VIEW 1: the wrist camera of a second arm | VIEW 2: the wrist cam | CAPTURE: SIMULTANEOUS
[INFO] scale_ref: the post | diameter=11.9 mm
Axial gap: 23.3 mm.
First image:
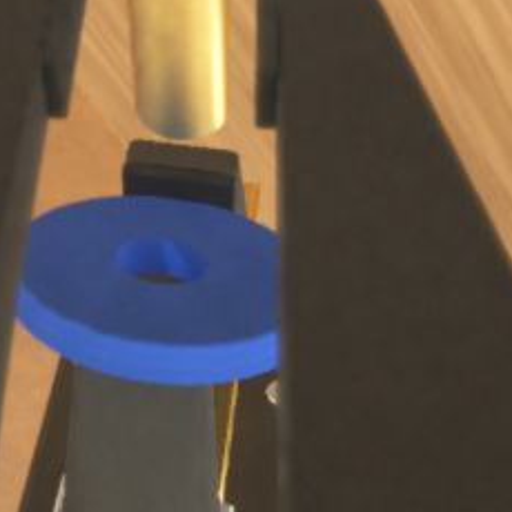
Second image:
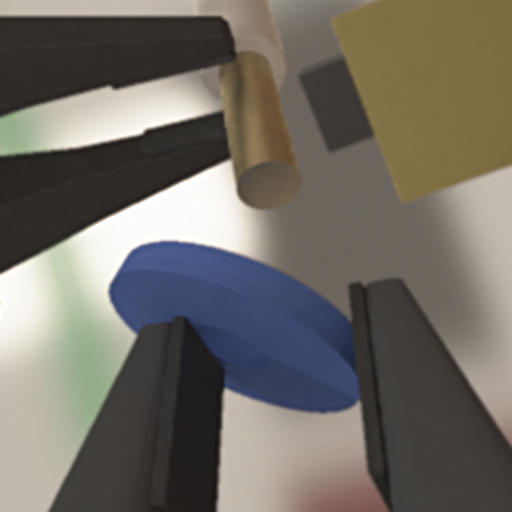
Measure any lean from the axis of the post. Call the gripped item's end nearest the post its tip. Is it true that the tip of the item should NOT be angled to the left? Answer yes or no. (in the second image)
no

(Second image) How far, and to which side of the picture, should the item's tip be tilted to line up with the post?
30.5° to the left

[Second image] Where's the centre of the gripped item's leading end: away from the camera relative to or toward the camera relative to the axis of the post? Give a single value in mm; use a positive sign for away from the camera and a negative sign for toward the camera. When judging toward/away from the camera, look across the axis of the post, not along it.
3.7

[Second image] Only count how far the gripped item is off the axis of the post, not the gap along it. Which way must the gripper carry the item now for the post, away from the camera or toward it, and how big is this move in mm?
Toward the camera, 3.7 mm.

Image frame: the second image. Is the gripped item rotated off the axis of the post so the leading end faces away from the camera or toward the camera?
toward
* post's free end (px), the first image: [182, 101]
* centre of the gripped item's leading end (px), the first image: [161, 260]
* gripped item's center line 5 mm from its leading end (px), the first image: [158, 294]
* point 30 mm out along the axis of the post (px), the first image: [186, 236]
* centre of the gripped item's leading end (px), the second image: [243, 317]
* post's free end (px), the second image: [269, 186]
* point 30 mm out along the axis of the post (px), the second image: [299, 331]
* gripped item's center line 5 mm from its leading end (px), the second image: [230, 347]
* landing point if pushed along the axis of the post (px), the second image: [228, 208]
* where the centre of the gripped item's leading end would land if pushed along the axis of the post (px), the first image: [155, 154]

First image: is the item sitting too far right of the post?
no

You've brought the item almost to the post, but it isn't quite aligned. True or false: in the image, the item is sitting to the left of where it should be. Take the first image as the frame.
True

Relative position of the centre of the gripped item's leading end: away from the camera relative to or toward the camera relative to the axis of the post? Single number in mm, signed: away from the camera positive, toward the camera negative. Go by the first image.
-7.9

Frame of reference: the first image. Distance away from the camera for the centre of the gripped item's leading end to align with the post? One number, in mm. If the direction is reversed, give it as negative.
7.9
